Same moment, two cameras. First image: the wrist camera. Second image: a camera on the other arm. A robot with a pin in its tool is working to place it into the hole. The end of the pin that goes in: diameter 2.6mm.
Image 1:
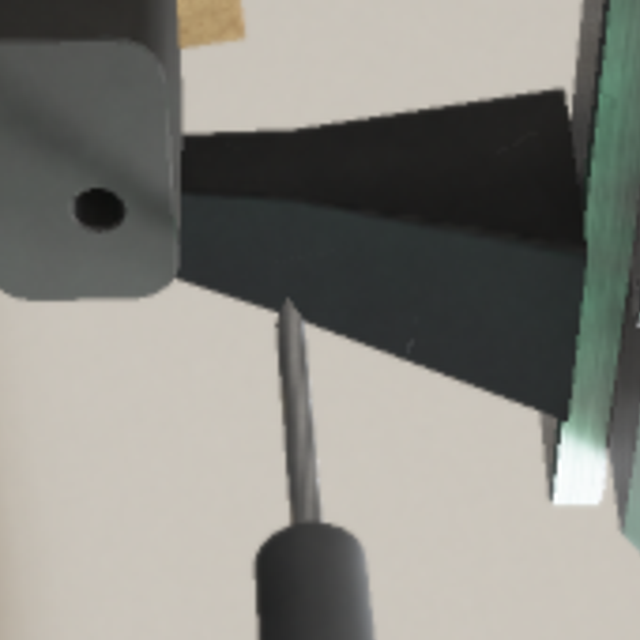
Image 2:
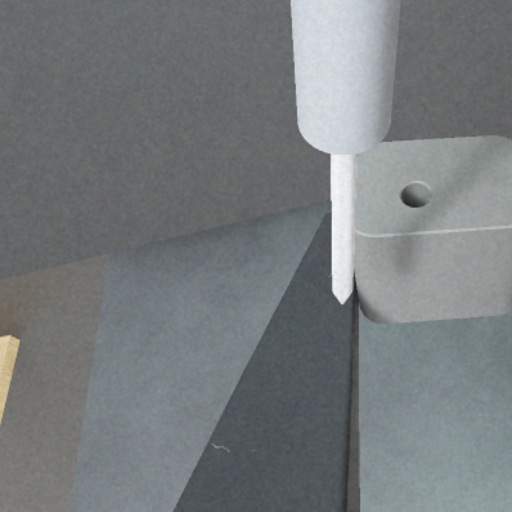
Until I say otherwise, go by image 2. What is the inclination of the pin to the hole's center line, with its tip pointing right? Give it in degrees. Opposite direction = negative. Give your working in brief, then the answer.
Tip at (342, 302)
30 mm back along its center line: (344, 160)
If it were straight, that would be at (315, 155)
The difference has a component of 28.5 px right
At about 9.97 px/mm, that's 28.5 / 9.97 = 2.9 mm
Its back end leans asin(2.9 / 30) = 6° that way, so its tip points left
Answer: -6

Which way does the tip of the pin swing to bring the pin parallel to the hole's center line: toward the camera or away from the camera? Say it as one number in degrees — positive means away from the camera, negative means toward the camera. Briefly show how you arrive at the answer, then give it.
If it were straight, the pin would be seen about 29° from end-on
It's seen about 27° from end-on
Its back end leans 29 - 27 = 2° toward the camera, so its tip points away from the camera
Answer: -2

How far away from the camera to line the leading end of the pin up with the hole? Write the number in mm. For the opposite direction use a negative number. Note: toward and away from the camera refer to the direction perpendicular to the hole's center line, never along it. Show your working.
Image 2: tip at (342, 302), hole at (415, 194)
Image 1: tip at (287, 299), hole at (97, 210)
Let g be the gap along the axis, d the offset away from image 2's camera, and s the offset to the right in image 2
s ≈ -11.6 mm
In image 2 it looks -13.5 mm out along the axis: 0.59 g + 0.8 d + 0.08 s = -13.5
In image 1 it looks 17.9 mm across the axis (right is positive): -0.98 d - 0.2 s = 17.9
Solving: g = 0.2 mm, d = -15.9 mm
Answer: 15.9
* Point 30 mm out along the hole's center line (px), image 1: (80, 448)
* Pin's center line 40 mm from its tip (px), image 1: (313, 594)
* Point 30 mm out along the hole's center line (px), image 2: (410, 43)
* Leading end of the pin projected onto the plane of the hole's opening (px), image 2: (342, 303)
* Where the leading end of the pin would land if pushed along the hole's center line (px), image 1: (287, 298)

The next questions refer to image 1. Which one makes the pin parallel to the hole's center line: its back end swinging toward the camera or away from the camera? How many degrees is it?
Away, 6°

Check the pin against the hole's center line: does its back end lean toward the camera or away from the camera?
Toward
